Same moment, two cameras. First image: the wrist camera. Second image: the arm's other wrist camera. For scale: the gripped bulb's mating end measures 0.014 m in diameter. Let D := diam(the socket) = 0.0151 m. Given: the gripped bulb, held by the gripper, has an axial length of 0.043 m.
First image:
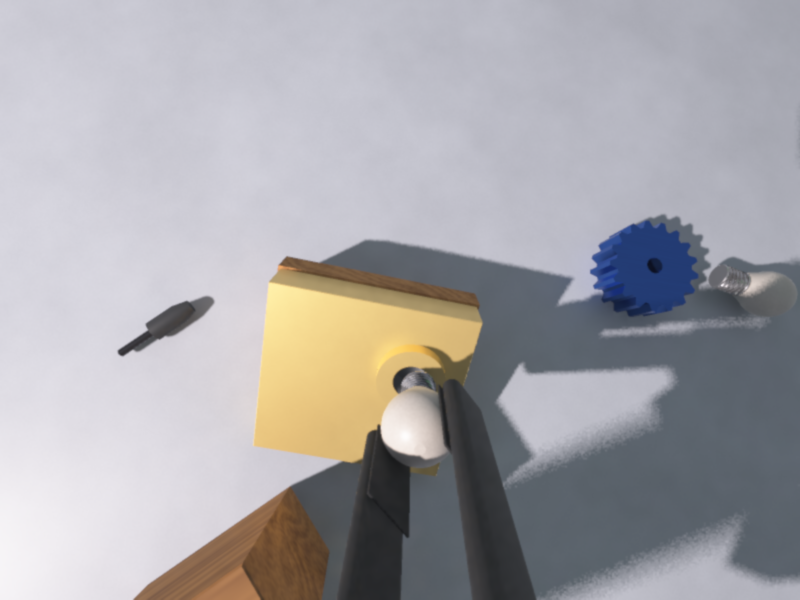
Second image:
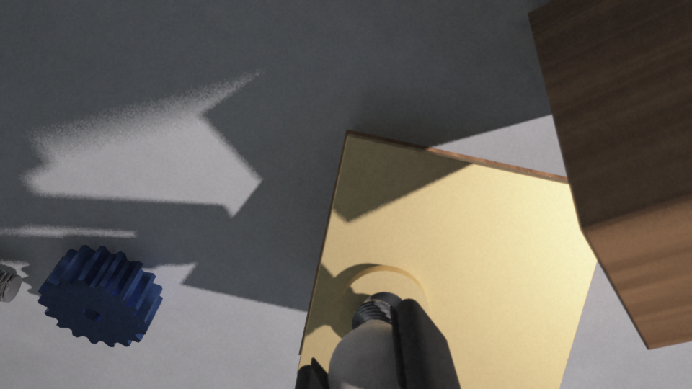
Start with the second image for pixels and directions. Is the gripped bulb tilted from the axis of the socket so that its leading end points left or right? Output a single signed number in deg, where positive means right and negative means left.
-1
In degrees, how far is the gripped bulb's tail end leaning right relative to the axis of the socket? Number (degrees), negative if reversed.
1
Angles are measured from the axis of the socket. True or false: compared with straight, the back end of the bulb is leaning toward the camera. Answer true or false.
false
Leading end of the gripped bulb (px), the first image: (418, 385)
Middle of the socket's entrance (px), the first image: (410, 382)
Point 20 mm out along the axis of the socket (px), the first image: (411, 412)
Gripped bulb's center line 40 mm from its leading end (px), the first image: (419, 444)
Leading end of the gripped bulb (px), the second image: (374, 319)
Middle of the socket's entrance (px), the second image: (384, 314)
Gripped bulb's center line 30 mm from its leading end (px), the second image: (377, 374)
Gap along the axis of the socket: 2.9 mm
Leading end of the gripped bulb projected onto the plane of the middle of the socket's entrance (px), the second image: (374, 315)
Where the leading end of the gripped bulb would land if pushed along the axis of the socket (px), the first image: (418, 381)
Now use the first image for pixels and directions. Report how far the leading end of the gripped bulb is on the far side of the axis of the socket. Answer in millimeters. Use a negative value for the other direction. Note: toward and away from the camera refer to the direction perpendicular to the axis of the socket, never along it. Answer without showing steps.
-0.2
